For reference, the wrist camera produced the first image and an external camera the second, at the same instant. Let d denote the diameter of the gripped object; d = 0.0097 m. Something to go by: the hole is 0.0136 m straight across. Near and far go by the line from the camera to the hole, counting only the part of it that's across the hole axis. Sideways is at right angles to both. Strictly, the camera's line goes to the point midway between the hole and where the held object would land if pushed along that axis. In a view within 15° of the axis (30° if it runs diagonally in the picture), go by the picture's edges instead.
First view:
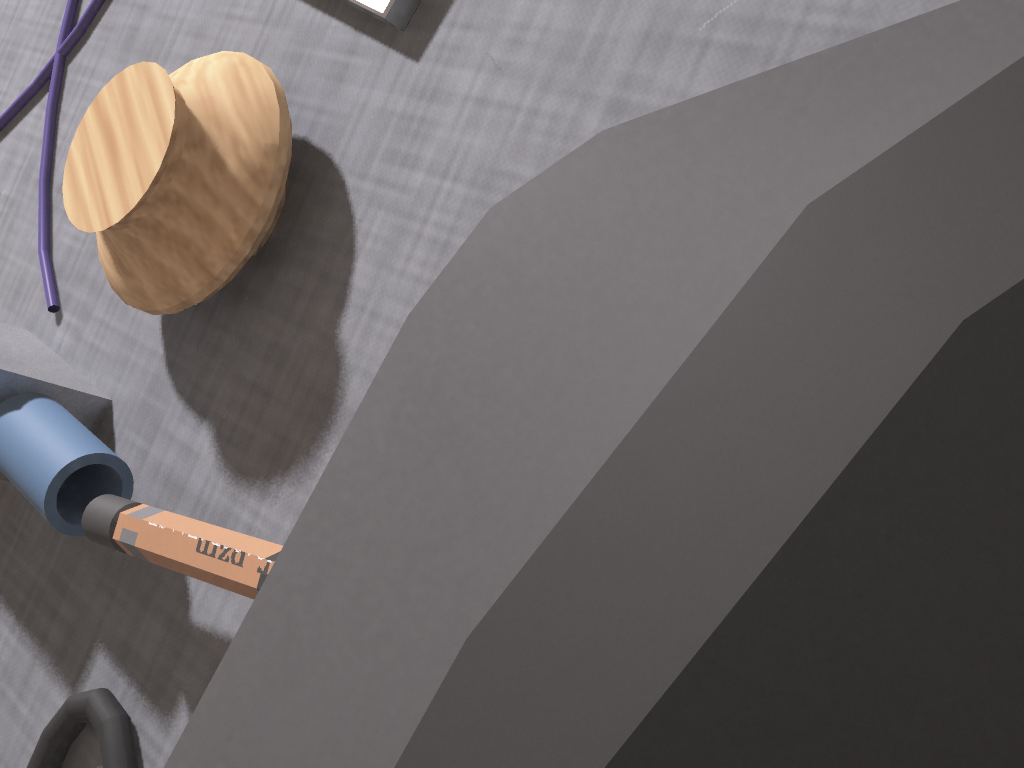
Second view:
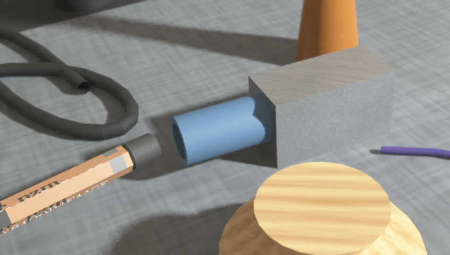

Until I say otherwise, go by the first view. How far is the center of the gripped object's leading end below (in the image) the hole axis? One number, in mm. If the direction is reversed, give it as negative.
1
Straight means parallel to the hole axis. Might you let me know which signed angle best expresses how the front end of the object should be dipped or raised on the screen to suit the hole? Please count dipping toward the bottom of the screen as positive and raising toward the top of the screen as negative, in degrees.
-13.6°
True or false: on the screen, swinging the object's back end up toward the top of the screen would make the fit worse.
True
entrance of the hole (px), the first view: (90, 494)
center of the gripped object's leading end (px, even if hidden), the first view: (102, 518)
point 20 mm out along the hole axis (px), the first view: (135, 539)
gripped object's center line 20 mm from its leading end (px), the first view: (159, 537)
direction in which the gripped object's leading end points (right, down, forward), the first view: [-0.76, -0.10, 0.64]
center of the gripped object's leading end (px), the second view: (155, 144)
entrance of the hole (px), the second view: (178, 141)
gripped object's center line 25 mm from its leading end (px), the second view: (92, 174)
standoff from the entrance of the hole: 8 mm
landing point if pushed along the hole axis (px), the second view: (177, 137)
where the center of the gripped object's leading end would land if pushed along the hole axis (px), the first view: (84, 499)
